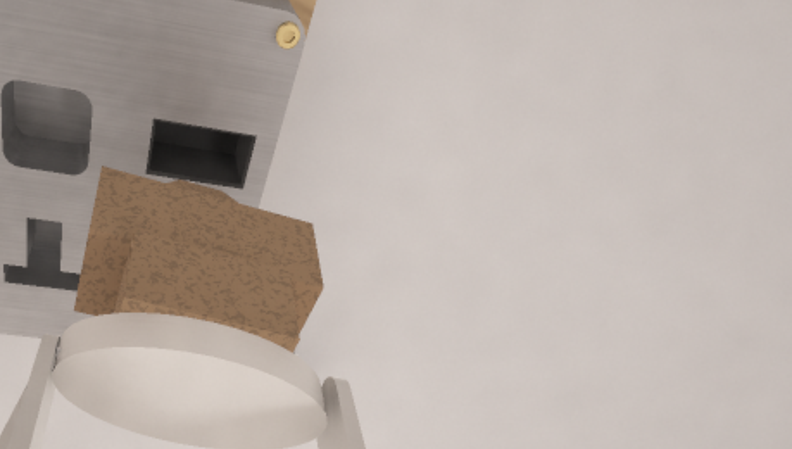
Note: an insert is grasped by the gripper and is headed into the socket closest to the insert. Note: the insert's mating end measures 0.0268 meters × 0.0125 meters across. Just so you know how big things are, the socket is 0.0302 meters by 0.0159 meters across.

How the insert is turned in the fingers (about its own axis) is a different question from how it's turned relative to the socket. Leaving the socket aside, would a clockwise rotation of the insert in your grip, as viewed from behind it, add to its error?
Yes

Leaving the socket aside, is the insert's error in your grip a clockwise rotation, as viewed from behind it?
Yes

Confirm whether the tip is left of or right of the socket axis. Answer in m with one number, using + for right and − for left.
-0.0018

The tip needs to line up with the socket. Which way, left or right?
right

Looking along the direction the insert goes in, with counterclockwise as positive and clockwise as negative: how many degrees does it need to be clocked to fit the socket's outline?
5.4°

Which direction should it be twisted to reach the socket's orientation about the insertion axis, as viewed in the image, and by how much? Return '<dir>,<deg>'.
counterclockwise,5.4

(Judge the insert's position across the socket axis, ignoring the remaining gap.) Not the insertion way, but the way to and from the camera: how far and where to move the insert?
5.2 mm closer to the camera

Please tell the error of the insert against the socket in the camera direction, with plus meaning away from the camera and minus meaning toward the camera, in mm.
+5.2 mm

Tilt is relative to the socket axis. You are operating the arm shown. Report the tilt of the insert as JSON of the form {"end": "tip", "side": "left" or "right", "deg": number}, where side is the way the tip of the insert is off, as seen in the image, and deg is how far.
{"end": "tip", "side": "right", "deg": 3.2}

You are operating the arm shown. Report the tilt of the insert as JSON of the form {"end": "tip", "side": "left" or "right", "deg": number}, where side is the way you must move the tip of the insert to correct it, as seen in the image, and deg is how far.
{"end": "tip", "side": "left", "deg": 3.2}

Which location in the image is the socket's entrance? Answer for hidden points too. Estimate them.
(200, 155)

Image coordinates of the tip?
(198, 194)

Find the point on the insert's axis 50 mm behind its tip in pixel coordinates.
(196, 293)

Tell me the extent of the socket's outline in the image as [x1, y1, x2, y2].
[149, 122, 252, 185]

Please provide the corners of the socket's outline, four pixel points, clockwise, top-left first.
(156, 122), (252, 138), (240, 185), (149, 171)

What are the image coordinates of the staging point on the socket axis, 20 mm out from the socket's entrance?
(203, 185)

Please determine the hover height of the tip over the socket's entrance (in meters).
0.0150 m

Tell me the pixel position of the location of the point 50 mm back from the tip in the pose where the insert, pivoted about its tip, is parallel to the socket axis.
(207, 293)

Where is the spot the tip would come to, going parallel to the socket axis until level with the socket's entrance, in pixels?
(196, 171)
